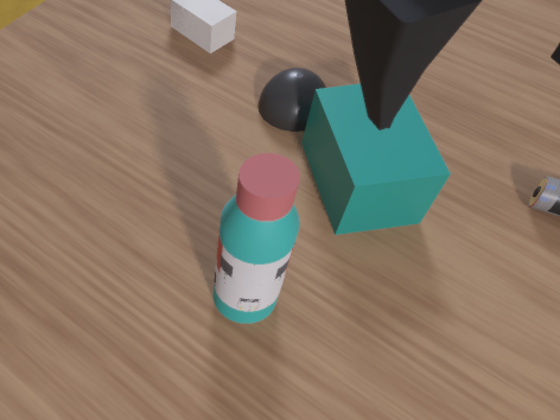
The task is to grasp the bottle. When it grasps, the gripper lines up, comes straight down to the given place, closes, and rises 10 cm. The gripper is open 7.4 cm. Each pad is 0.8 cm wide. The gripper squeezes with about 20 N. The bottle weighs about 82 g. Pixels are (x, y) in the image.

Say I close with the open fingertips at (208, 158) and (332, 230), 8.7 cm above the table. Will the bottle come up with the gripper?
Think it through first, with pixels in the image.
Way in: clear.
The fingers overlap it by 1.7 cm from their tips.
Width at the pads: 2.7 cm
Once gripped, the pads press on it about 5° from head-on.
Weight: about 82 g
Center of mass: (253, 251), 0.5 cm horizontally from the middle of where it's gripped
The pads can hold that.
Answer: Yes
